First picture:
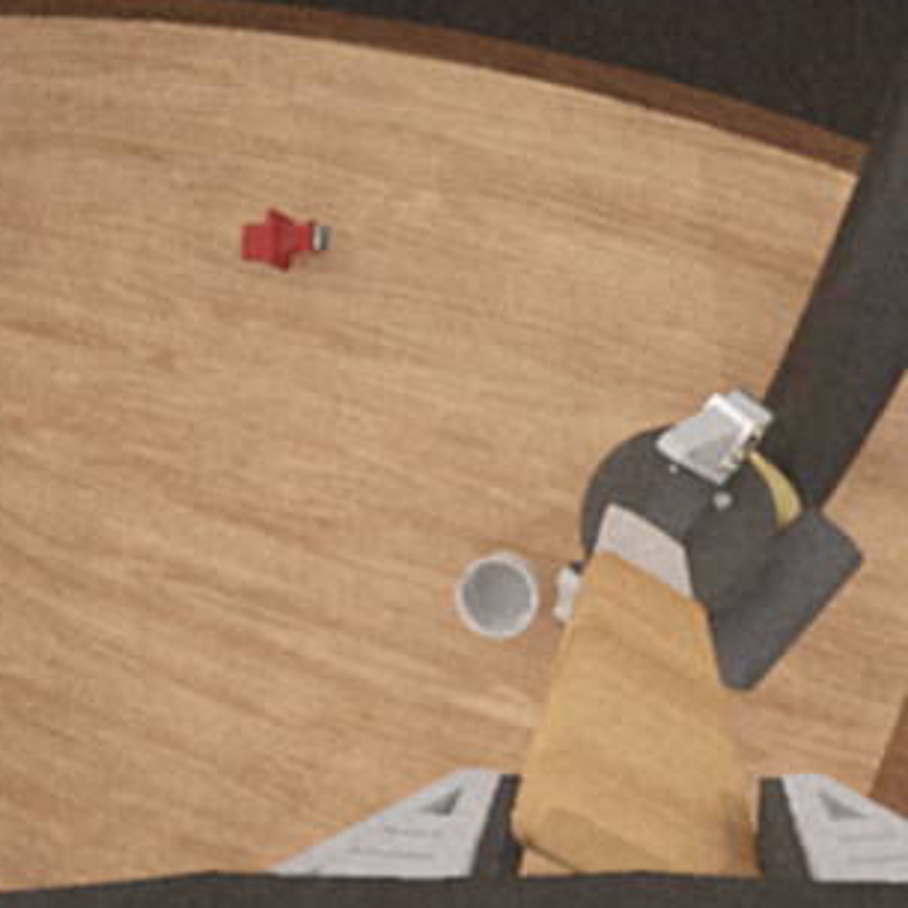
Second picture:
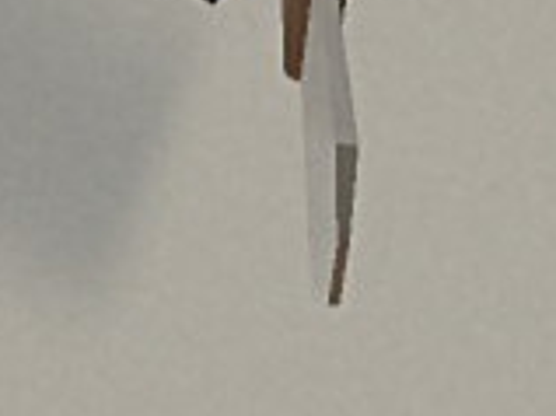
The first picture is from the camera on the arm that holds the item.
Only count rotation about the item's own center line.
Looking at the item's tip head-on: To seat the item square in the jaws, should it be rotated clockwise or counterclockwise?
clockwise
